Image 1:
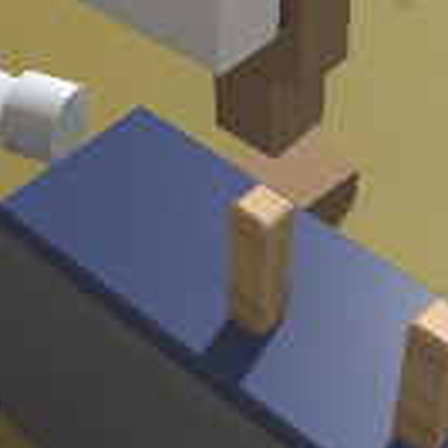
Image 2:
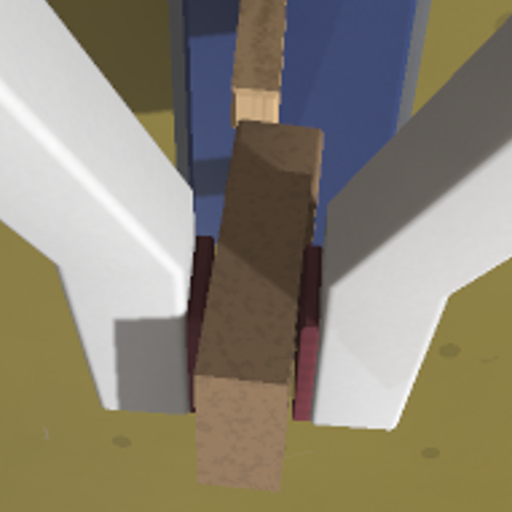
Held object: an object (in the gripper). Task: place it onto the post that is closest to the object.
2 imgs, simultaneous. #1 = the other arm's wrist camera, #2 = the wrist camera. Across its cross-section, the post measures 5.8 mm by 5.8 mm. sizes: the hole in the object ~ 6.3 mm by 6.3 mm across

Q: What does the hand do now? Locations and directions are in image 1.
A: Tilt the object's tail end 3° to the right, pivoting on its leading end. Shift the object 4.0 mm nearer to the camera. Then slide it straight on.
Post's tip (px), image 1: (262, 203)
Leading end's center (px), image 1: (270, 121)
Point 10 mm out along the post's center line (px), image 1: (265, 144)
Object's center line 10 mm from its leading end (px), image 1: (269, 60)
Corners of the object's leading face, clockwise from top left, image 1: (213, 125), (266, 84), (326, 118), (274, 162)
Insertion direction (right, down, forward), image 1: [-0.04, 0.81, 0.59]
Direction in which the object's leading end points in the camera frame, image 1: [0.01, 0.79, 0.61]
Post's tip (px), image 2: (254, 113)
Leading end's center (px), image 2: (279, 158)
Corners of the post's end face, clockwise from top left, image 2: (236, 95), (273, 99), (272, 130), (235, 127)
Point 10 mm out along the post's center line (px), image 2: (249, 169)
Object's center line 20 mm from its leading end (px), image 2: (261, 281)
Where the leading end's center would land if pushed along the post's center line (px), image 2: (283, 101)
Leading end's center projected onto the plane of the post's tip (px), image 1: (267, 180)
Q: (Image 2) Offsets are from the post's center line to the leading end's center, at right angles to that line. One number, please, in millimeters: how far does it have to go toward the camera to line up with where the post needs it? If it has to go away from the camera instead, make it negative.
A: -2.2 mm
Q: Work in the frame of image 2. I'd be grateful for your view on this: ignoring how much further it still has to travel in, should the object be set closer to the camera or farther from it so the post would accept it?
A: farther
